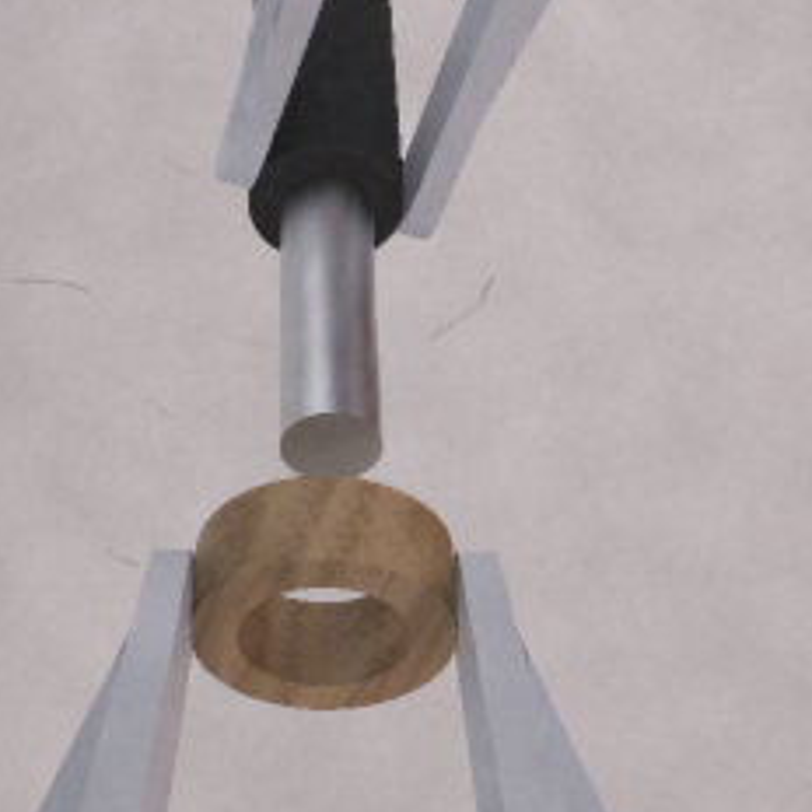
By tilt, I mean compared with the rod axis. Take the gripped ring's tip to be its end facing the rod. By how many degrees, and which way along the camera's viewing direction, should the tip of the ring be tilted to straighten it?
2° away from the camera
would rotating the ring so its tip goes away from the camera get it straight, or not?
yes
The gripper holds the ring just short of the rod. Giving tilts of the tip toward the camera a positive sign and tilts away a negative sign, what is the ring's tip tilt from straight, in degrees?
+2°
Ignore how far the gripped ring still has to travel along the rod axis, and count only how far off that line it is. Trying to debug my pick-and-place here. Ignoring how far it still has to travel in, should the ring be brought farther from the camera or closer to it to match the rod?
Closer
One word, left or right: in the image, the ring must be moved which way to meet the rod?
right
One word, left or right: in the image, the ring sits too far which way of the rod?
left
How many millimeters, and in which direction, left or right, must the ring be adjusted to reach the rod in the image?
1 mm, right
